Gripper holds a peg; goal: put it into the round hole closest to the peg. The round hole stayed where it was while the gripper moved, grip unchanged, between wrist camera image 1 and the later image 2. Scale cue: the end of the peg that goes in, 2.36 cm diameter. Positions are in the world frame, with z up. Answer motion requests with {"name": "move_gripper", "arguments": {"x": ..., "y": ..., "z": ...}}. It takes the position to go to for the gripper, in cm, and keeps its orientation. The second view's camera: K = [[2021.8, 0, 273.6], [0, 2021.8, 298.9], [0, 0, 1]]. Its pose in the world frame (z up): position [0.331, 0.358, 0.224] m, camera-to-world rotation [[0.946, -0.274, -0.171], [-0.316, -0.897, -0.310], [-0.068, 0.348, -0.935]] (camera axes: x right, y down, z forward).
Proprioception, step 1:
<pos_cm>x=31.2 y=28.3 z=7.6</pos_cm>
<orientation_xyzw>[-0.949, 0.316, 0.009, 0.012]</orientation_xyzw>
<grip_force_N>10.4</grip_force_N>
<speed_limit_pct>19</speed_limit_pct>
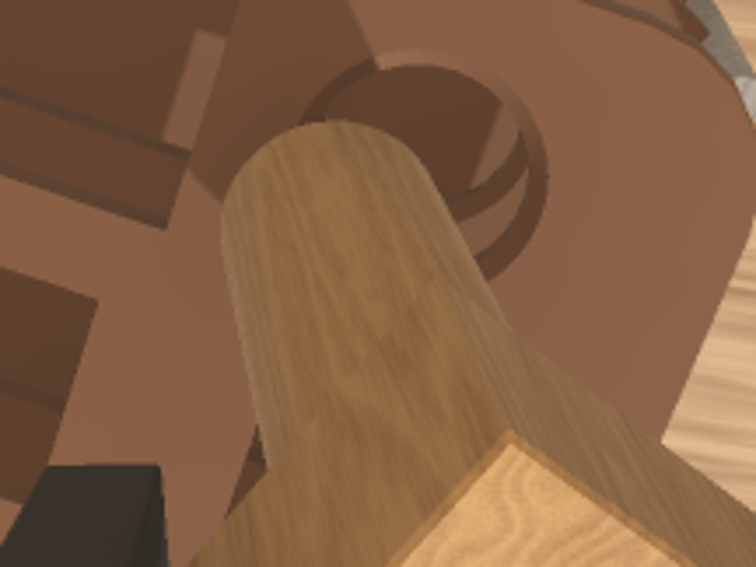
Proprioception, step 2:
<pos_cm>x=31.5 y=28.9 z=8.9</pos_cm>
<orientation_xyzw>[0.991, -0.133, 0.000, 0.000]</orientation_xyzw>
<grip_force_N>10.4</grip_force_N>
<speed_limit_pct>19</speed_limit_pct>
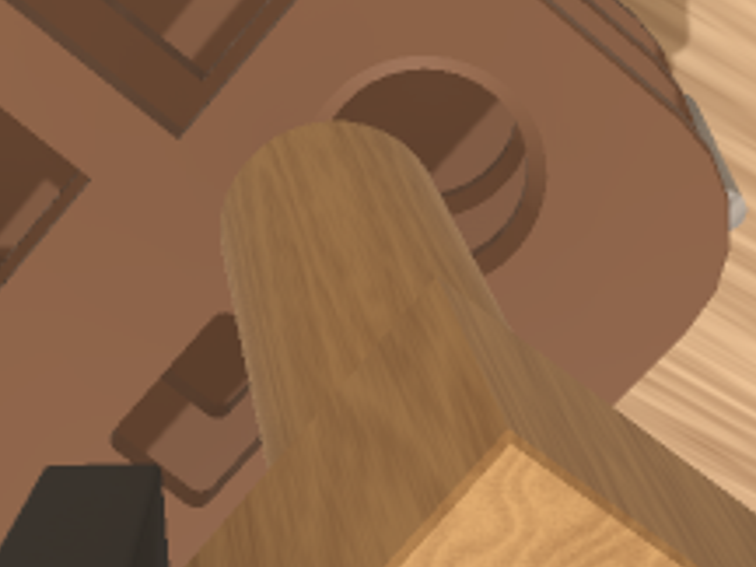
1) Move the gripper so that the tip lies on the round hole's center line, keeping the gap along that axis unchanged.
{"name": "move_gripper", "arguments": {"x": 32.5, "y": 28.6, "z": 8.9}}

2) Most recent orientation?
[0.991, -0.133, 0.000, 0.000]

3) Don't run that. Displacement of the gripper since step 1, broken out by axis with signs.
x=0.3 y=0.6 z=1.3
